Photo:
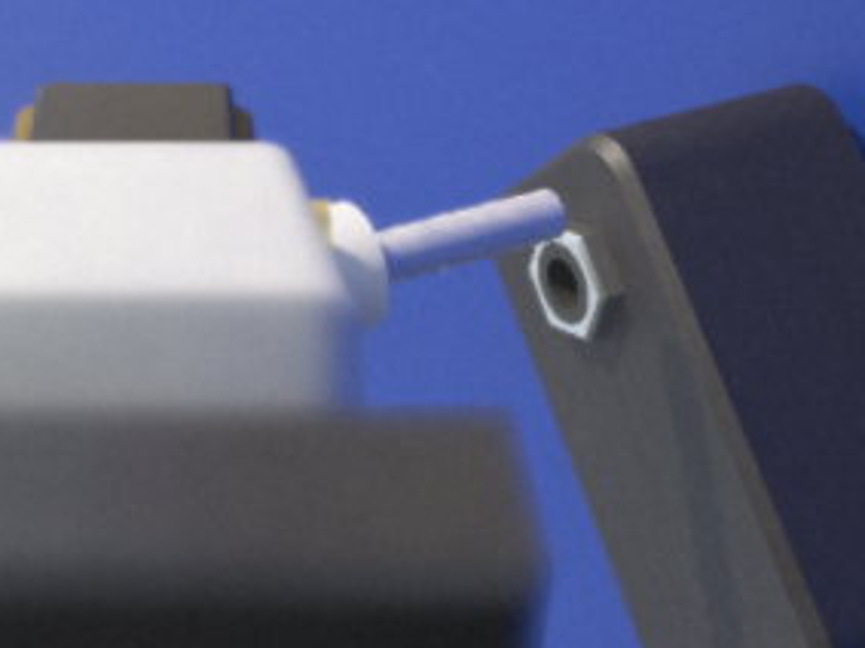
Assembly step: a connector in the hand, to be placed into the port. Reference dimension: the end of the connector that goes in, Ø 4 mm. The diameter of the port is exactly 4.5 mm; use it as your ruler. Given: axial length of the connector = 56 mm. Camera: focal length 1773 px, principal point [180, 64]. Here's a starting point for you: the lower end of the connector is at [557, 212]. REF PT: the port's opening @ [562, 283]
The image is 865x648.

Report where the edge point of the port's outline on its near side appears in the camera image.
[576, 280]

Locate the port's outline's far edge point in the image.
[549, 286]

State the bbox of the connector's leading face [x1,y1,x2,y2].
[546, 195, 567, 230]

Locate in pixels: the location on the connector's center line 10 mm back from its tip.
[447, 241]

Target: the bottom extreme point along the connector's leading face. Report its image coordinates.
[562, 230]

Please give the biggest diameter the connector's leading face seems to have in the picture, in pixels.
36

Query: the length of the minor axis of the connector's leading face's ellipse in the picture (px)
19

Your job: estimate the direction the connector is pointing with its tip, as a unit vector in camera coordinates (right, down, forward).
[0.91, -0.19, 0.37]

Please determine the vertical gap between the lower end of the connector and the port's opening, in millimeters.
6.2

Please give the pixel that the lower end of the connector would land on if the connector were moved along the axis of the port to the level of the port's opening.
[621, 195]

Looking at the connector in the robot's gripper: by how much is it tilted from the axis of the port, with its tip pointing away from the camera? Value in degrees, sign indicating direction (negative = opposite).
0

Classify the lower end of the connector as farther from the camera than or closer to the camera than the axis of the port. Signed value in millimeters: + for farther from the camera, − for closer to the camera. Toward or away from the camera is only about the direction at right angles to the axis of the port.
-12.1

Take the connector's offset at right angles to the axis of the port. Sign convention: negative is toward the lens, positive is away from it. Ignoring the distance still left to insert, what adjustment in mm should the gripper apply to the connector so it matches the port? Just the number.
12.1

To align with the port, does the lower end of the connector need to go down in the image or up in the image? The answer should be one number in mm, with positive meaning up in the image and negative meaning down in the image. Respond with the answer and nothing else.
-5.6

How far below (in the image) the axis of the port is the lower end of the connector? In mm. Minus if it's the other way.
-5.6
